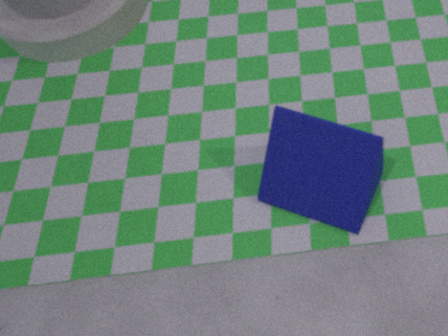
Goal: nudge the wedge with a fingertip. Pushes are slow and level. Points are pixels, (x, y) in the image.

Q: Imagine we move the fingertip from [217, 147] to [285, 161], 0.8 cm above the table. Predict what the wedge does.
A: It slides along with almost no turn.
